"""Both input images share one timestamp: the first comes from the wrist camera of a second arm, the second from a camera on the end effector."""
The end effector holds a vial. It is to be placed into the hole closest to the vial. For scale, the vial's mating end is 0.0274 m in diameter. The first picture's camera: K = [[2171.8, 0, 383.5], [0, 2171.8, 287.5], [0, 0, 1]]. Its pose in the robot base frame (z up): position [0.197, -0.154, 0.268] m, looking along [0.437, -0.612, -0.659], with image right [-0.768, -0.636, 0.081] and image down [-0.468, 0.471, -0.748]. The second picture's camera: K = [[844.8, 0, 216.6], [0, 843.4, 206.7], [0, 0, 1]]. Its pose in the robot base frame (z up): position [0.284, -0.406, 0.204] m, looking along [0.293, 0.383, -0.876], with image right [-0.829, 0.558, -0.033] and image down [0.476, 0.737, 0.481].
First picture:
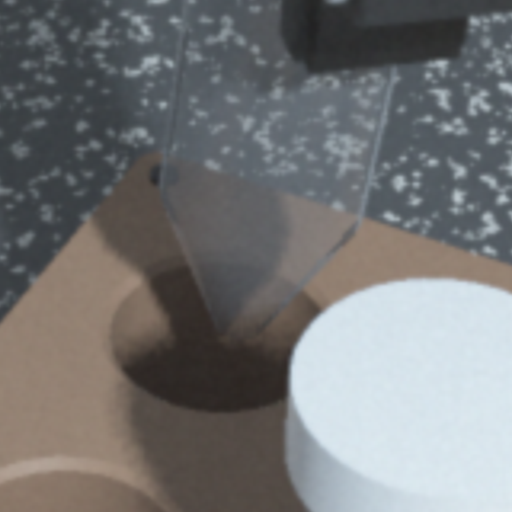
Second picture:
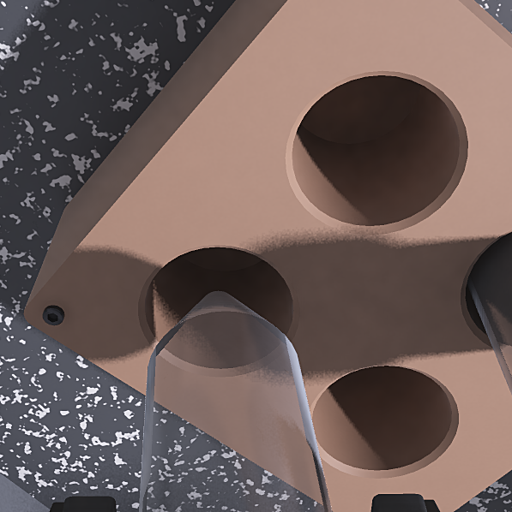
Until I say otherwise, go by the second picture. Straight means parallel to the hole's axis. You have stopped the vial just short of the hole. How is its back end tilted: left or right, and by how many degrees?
Right, 4°

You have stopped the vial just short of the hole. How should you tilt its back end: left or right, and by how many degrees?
Left, 4°

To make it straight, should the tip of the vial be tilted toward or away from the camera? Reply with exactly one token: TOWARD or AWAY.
TOWARD

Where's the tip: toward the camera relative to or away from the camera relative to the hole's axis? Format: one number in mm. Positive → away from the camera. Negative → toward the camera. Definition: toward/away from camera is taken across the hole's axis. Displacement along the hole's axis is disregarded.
-2.6

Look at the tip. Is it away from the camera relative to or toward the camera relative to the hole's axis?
toward
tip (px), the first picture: [238, 322]
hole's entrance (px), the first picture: [220, 328]
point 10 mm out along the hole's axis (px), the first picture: [223, 274]
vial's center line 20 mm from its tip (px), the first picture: [257, 218]
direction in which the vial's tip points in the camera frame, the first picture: [-0.17, 0.71, 0.69]
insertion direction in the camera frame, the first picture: [-0.08, 0.75, 0.66]
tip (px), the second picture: [218, 305]
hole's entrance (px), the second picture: [218, 314]
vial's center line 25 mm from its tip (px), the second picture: [223, 378]
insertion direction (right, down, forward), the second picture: [0.03, -0.48, 0.88]
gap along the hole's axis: 0.5 mm
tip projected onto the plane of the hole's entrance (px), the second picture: [218, 303]
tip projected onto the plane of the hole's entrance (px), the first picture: [238, 325]

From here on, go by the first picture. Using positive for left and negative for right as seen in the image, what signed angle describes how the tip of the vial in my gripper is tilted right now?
5°

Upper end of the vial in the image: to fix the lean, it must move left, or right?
left
